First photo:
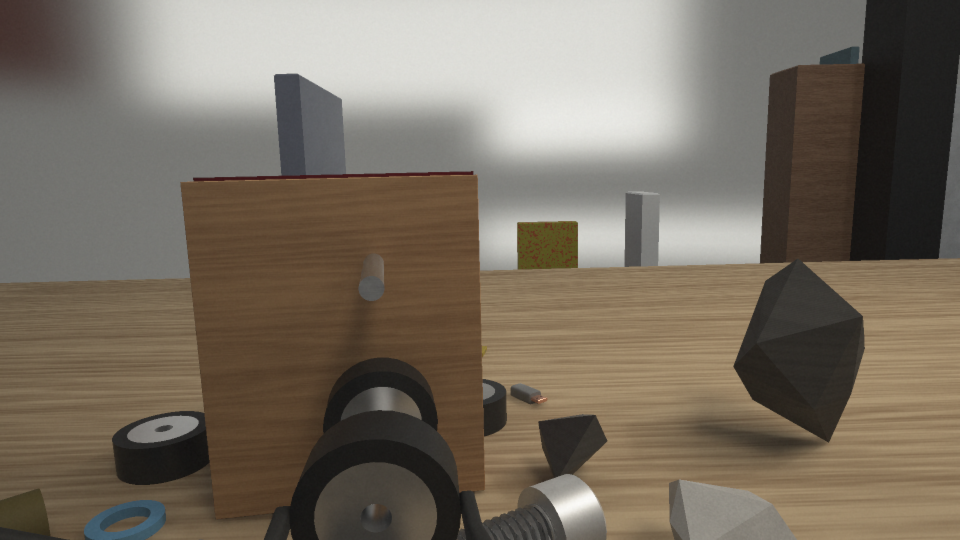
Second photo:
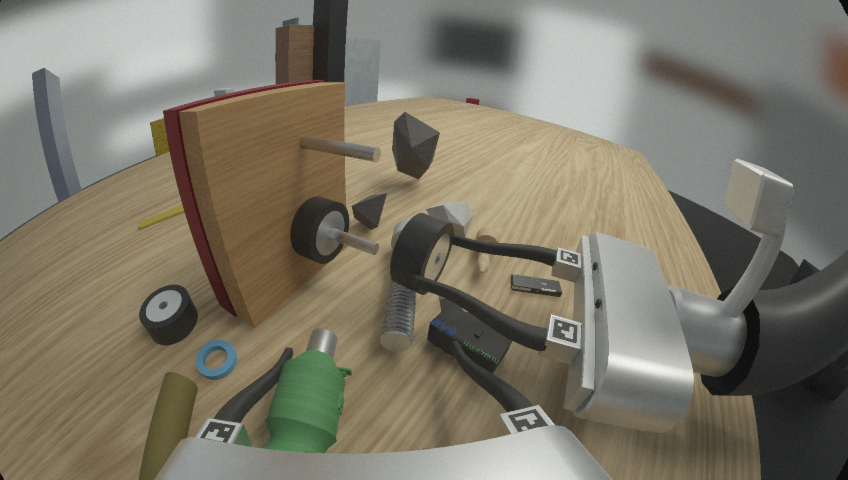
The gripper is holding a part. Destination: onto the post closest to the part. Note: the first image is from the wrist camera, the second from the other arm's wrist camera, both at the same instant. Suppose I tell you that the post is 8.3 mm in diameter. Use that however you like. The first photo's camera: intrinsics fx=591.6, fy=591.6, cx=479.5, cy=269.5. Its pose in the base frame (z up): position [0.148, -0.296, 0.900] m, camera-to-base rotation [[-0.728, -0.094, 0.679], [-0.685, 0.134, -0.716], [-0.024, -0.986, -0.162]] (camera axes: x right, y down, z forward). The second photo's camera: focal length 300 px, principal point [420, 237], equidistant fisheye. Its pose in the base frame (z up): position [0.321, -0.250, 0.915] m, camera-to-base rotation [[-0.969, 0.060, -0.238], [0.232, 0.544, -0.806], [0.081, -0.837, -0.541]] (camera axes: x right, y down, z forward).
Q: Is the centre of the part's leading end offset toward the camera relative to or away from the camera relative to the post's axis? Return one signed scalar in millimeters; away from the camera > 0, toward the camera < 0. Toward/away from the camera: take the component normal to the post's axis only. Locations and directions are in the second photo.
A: -5
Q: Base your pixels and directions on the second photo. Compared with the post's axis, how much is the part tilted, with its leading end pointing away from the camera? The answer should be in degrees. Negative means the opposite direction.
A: 3
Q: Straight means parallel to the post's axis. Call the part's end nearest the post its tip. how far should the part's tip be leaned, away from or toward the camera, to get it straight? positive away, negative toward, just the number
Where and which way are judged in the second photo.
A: -3°
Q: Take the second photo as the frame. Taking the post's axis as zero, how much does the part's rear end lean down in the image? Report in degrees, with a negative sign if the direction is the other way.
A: 4
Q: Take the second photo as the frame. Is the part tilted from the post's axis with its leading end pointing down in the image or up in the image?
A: Up
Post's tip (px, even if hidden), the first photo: [381, 470]
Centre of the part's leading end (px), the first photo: [381, 480]
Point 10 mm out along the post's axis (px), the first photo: [381, 485]
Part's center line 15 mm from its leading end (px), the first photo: [377, 509]
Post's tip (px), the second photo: [375, 249]
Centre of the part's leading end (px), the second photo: [409, 248]
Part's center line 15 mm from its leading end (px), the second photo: [431, 256]
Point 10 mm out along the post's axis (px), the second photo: [389, 253]
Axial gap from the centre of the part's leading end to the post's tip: 24 mm
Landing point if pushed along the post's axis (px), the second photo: [376, 237]
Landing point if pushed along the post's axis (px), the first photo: [381, 445]
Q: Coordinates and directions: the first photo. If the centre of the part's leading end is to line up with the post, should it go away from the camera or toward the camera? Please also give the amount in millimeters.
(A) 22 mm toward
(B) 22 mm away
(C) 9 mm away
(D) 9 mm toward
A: C
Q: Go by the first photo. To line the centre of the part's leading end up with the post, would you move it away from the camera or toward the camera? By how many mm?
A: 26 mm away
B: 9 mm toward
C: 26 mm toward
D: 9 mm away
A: D
